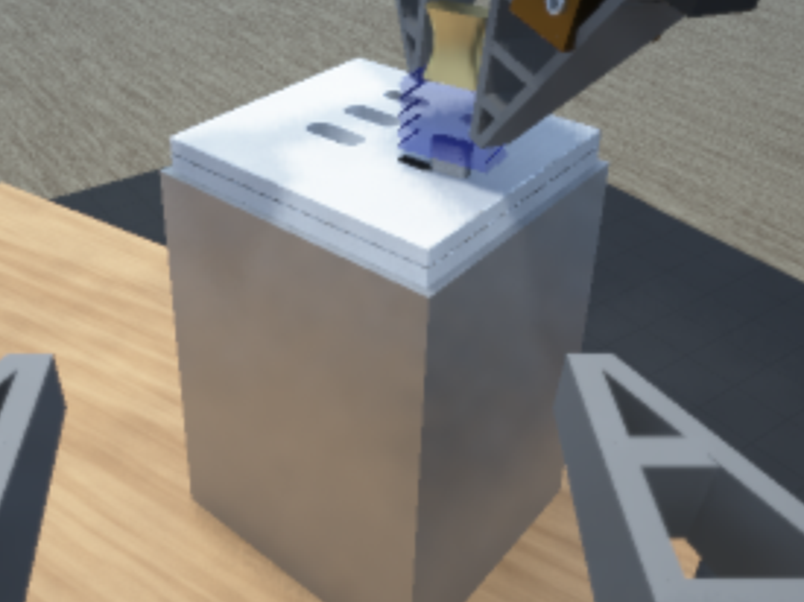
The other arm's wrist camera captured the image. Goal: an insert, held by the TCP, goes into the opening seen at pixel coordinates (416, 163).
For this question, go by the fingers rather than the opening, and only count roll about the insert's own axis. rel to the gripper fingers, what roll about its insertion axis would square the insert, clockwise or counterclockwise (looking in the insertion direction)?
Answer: clockwise

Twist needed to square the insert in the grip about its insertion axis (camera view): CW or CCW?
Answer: CW

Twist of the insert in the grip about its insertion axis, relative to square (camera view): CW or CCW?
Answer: CCW

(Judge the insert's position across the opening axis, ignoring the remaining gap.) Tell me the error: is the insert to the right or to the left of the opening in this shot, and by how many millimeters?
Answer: To the right, 8.7 millimeters

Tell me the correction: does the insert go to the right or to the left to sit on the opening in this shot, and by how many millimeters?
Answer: To the left, 8.7 millimeters

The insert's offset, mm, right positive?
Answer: 8.7 mm

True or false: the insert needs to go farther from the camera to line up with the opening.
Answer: True
